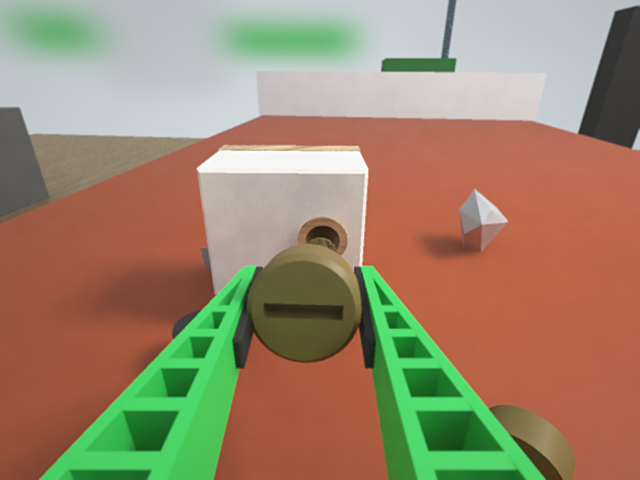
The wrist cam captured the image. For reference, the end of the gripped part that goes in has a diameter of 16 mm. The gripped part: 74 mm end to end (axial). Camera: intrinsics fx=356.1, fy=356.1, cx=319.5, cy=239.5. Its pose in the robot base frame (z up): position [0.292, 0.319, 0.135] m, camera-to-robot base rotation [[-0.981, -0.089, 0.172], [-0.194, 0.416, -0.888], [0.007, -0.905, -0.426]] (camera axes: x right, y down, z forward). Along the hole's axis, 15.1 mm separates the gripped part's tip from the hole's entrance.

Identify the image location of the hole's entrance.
(322, 241)
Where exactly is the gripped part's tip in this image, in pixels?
(320, 253)
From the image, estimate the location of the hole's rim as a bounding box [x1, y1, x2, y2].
[305, 225, 339, 256]
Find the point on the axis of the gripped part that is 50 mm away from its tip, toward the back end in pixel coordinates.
(311, 285)
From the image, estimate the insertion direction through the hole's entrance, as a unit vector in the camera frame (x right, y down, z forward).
[0.00, -0.43, 0.90]
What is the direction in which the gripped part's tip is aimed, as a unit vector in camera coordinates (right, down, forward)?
[0.06, -0.16, 0.98]
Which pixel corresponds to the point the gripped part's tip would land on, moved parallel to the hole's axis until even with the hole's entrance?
(320, 240)
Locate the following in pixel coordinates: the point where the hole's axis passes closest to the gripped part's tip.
(322, 255)
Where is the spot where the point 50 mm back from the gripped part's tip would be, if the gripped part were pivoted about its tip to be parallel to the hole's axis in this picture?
(320, 322)
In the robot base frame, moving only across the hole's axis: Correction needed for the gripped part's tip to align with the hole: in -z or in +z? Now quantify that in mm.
-z, 1 mm
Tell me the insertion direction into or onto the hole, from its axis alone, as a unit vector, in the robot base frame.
[0.19, -0.98, 0.00]
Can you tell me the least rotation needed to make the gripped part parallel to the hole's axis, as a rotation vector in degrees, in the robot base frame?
[-15, -3, 4]
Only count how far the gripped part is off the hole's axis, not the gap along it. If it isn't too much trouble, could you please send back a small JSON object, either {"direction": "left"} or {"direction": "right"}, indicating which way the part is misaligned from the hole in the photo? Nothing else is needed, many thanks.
{"direction": "left"}
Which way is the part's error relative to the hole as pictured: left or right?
Left
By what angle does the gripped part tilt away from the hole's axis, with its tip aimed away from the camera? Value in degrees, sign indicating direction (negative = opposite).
15.8
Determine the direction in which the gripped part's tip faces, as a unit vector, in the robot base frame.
[0.12, -0.95, -0.27]
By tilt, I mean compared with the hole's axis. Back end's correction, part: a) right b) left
a
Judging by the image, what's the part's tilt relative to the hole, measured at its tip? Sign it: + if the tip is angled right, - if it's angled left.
3.4°
